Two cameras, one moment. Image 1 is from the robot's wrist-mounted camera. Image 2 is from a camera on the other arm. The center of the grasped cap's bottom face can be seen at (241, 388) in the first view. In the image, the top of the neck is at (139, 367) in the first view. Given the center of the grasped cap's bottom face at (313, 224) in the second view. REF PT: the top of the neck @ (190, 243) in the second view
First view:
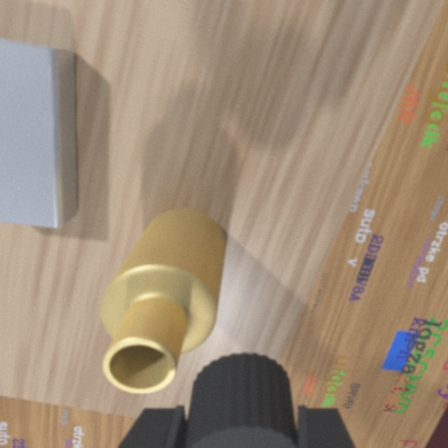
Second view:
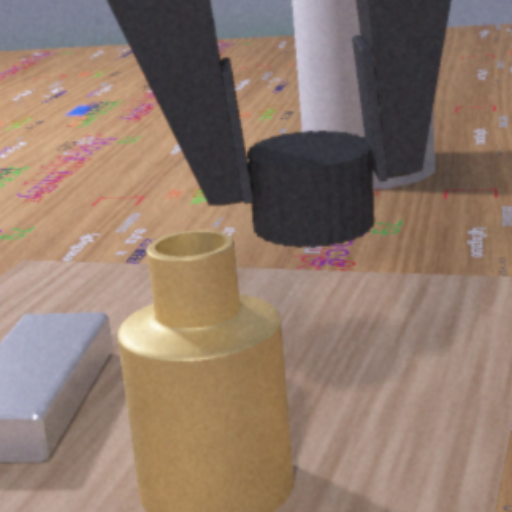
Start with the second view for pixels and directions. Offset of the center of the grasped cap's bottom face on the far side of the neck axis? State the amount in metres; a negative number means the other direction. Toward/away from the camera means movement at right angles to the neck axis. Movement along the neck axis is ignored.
-0.0056
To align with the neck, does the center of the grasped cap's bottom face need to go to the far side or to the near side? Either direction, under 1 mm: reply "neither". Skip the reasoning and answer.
far side
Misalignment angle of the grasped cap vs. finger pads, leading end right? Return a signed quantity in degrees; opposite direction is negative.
-5
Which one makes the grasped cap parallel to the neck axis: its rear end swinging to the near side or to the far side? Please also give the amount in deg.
far side, 3 deg
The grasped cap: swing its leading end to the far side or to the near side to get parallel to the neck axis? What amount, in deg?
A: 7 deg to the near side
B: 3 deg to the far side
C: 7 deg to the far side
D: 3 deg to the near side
D
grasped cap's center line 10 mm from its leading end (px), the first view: (241, 427)
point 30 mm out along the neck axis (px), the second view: (176, 116)
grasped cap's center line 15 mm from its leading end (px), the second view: (310, 160)
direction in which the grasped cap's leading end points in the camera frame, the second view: [0.07, 0.93, 0.37]
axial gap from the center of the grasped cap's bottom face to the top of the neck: 0.0038 m
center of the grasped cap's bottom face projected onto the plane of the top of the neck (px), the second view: (314, 240)
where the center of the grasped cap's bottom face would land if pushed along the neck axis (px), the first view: (242, 375)
